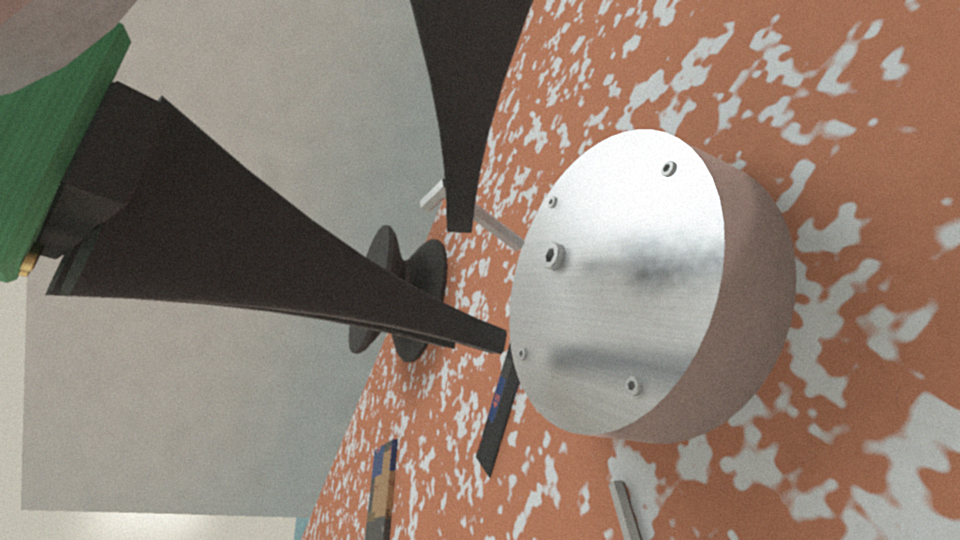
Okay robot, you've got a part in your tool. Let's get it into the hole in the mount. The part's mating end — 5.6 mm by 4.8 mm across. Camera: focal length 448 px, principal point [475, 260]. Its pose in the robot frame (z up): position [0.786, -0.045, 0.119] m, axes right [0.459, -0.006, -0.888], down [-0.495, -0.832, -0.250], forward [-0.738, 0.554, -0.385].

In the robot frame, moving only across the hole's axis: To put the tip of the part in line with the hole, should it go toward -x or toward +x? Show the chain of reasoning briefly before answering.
Move toward the bottom of the picture ≈ 0.1 mm, along [-0.65, -0.76, 0.00]
Move away from the viewer ≈ -1.3 mm, along [-0.76, 0.65, 0.00]
x: 0.1 × -0.65 + -1.3 × -0.76 = 0.9 mm
So: +x

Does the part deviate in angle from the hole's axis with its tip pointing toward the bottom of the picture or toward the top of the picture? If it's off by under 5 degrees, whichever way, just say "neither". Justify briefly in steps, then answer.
Tip at [520, 245]
30 mm back along its center line: [456, 198]
If it were straight, that would be at [446, 223]
The difference has a component of 27.2 px toward the top of the picture
At about 2.9 px/mm, that's 27.2 / 2.9 = 9.4 mm
Its back end leans asin(9.4 / 30) = 18° that way, so its tip points toward the bottom of the picture
So: down

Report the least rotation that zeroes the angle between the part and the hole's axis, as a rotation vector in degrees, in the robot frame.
[16, -9, 0]

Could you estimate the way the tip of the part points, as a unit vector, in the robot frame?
[-0.16, -0.28, -0.95]

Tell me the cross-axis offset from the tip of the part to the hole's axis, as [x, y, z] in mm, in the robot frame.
[0.9, -0.9, 0.0]
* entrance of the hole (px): [549, 255]
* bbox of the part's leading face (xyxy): [515, 240, 525, 251]
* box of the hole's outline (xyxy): [545, 248, 554, 262]
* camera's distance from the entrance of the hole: 17.2 cm
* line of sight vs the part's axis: 67 degrees
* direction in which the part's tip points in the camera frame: [0.77, 0.54, 0.33]
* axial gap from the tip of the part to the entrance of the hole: 12.5 mm
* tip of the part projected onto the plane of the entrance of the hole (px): [548, 254]
